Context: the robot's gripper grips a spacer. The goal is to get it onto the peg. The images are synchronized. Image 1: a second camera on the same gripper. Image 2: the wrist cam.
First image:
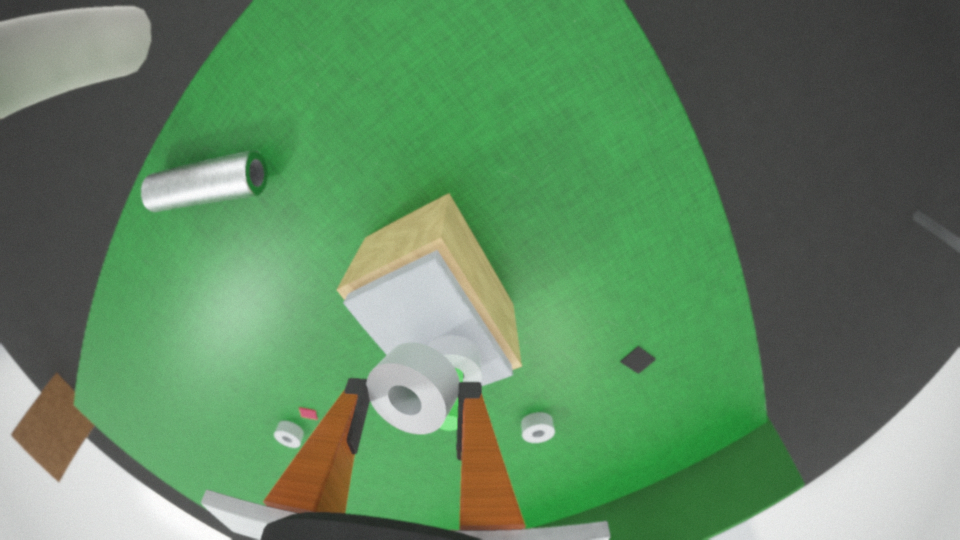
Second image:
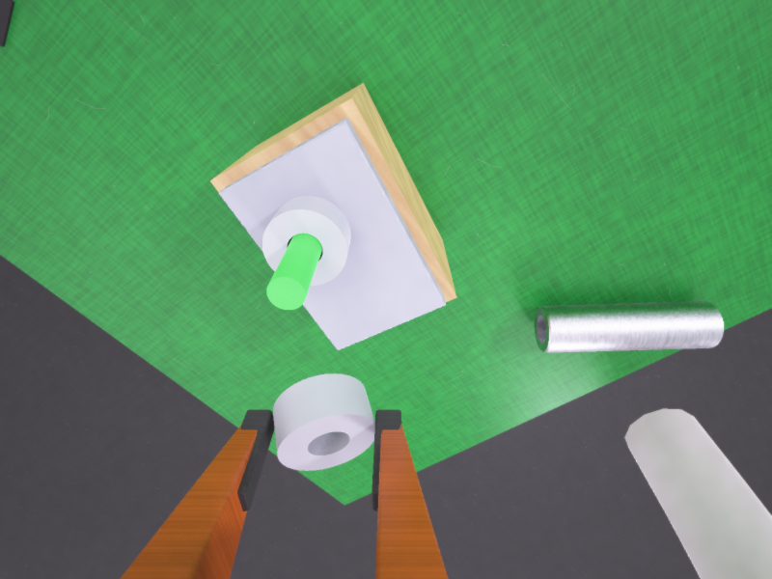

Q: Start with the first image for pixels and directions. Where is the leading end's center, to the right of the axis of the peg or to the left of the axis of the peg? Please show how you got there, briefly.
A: Leading end at [421, 377], peg at [448, 423]
Gap along the axis ≈ 7.8 mm
Pushed straight on, it lands at [423, 364]
Its miss has a component of 30.2 px left
Scale that way ≈ 2.14 px/mm
Offset = 30.2 / 2.14 = 14.1 mm
Answer: Left
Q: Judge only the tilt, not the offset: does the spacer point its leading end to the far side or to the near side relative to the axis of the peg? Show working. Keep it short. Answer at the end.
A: Leading end at [421, 377]
10 mm back along its center line: [411, 391]
If it were straight, that would be at [419, 395]
The difference has a component of 2.4 px to the near side
At about 1.6 px/mm, that's 2.4 / 1.6 = 1.5 mm
Its tail end leans asin(1.5 / 10) = 9° that way, so its leading end points to the far side
Answer: Far side
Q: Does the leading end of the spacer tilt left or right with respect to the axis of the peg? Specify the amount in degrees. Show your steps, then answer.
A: Leading end at [421, 377]
10 mm back along its center line: [411, 391]
If it were straight, that would be at [419, 395]
The difference has a component of 8.0 px left
At about 2.52 px/mm, that's 8.0 / 2.52 = 3.2 mm
Its tail end leans asin(3.2 / 10) = 19° that way, so its leading end points right
Answer: Right, 19 degrees
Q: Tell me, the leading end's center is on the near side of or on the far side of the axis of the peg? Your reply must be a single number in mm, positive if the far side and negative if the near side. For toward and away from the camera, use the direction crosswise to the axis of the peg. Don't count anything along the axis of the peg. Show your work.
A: The first image: leading end at [421, 377], peg at [448, 423]
The second image: leading end at [320, 402], peg at [286, 293]
Let g be the gap along the axis, d the offset away from the first image's camera, and s the offset to the right in the first image
s ≈ -14.1 mm
In the first image it looks -18.2 mm out along the axis: 0.81 g + 0.59 d + 0.03 s = -18.2
In the second image it looks 32.5 mm out along the axis: 0.57 g - 0.78 d + 0.27 s = 32.5
Solving: g = 7.8 mm, d = -40.8 mm
Answer: -40.8
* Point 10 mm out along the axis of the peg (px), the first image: [447, 439]
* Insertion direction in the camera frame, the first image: [0.00, -0.51, 0.86]
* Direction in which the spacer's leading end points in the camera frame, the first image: [0.30, -0.32, 0.90]
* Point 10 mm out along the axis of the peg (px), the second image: [279, 310]
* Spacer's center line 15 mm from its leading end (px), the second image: [328, 439]
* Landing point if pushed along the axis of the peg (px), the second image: [323, 387]
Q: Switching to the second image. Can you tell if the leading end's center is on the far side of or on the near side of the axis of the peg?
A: Far side
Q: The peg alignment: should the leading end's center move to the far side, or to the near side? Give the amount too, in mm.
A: Near side, 37.5 mm
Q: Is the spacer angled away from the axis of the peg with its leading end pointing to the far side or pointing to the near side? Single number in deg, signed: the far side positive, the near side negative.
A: -5
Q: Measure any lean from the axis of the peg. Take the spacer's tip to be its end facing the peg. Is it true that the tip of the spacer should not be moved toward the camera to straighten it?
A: Yes
